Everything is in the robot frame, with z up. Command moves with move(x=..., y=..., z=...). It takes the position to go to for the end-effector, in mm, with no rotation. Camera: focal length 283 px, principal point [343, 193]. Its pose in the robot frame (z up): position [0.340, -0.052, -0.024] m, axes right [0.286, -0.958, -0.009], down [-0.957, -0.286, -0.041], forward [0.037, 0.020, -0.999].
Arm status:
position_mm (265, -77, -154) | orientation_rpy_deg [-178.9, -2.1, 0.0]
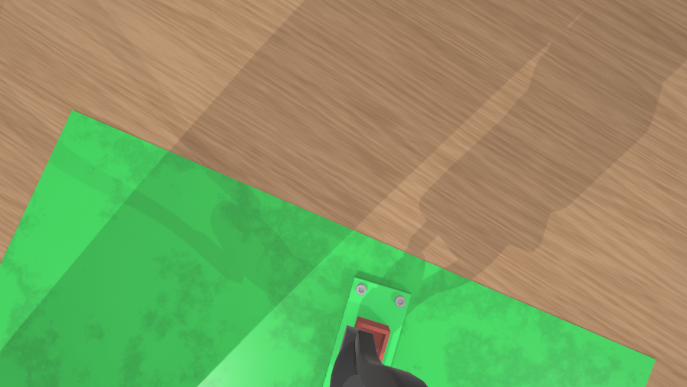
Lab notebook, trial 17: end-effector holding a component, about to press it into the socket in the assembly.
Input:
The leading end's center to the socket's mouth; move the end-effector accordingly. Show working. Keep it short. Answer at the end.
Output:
Now at (265, -77, -154)
Move by (-1, -9, -3)
x: 265 - 1 = 264
y: -77 - 9 = -86
z: -154 - 3 = -157
So: move(x=264, y=-86, z=-157)
